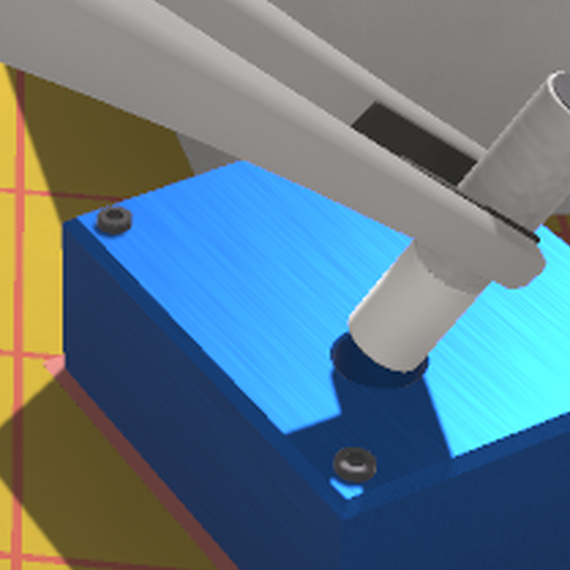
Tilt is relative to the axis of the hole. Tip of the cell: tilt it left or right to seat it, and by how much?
Right by 28°
